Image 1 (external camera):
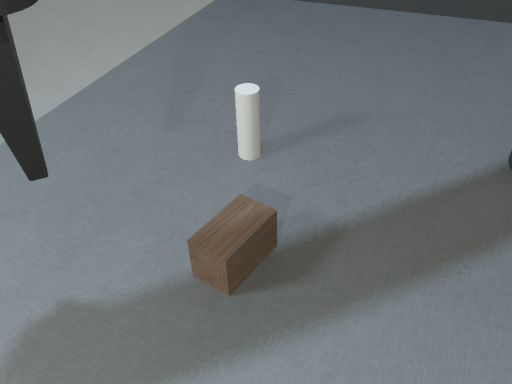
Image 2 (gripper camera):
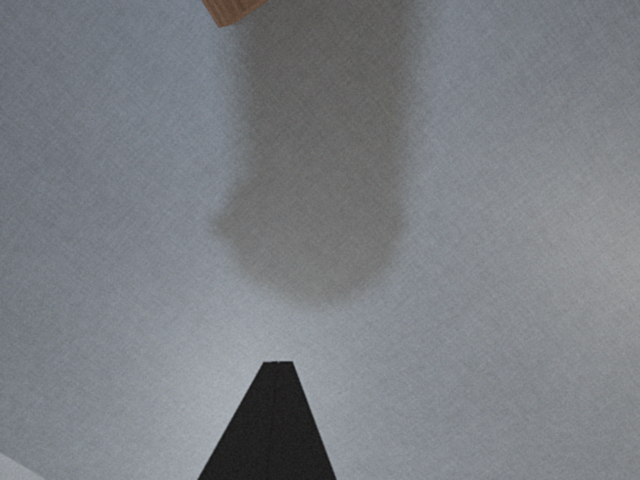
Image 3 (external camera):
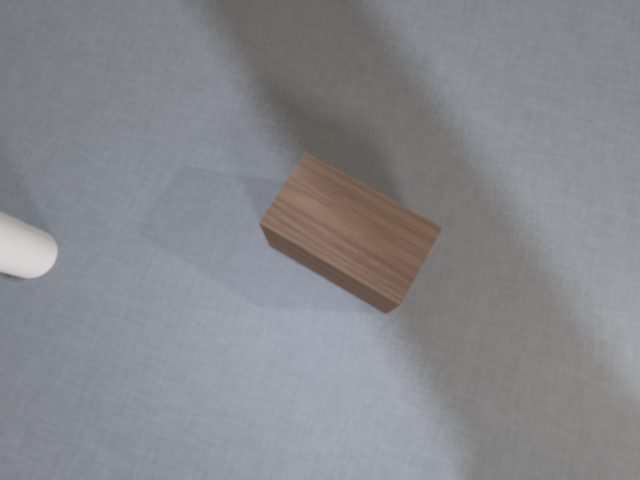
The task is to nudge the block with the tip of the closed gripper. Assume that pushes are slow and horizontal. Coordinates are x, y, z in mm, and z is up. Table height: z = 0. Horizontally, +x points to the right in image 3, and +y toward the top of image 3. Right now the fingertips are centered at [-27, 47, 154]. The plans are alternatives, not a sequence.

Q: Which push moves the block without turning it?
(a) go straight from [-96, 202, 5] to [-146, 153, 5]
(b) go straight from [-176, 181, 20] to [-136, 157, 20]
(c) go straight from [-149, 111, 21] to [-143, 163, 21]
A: (b)

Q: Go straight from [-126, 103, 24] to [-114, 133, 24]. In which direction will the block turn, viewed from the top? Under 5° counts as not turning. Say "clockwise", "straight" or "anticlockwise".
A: straight

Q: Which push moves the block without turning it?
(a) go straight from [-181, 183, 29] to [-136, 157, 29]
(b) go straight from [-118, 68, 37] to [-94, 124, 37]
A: (a)
